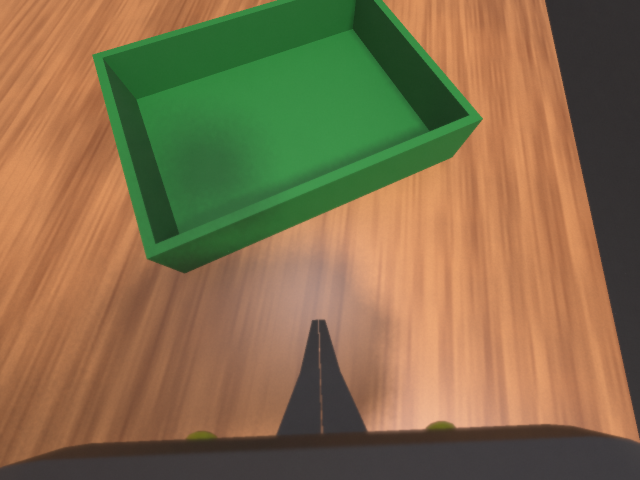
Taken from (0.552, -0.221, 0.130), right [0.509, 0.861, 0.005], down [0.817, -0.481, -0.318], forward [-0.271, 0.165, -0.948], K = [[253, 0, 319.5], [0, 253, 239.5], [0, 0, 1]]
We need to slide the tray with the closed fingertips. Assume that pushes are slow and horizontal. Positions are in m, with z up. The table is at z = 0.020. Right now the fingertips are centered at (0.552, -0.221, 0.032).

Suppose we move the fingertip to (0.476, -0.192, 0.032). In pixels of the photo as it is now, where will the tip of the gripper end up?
(289, 144)

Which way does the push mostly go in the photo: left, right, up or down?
up

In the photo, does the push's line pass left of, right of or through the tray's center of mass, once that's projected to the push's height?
Through it

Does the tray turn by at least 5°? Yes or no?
No

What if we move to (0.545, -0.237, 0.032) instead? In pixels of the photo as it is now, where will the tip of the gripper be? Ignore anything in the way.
(271, 329)

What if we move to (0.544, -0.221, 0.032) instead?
(309, 306)

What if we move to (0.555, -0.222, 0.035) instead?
(320, 334)

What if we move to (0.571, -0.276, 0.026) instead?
(206, 465)
